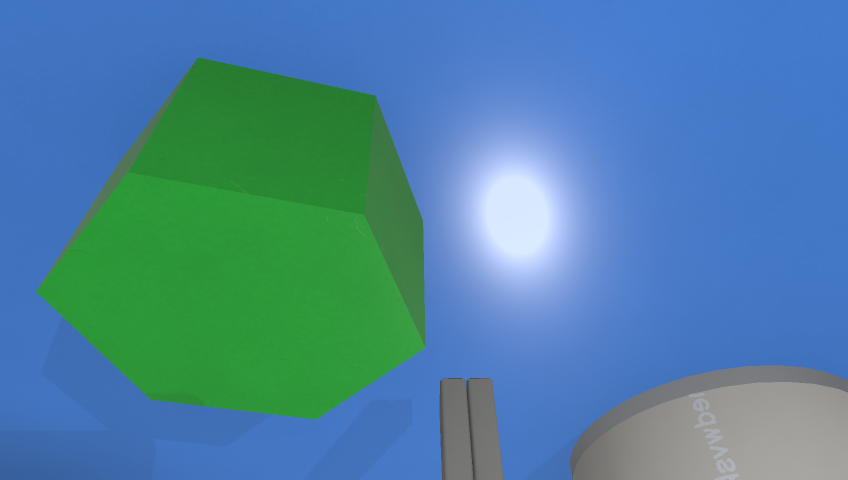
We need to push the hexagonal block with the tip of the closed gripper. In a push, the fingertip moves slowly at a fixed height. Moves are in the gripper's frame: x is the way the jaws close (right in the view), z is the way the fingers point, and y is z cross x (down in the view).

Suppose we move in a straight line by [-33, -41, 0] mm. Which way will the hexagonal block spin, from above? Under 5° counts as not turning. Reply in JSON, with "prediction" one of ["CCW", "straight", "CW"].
{"prediction": "straight"}

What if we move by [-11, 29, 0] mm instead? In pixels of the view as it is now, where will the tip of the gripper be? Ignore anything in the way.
[413, 459]
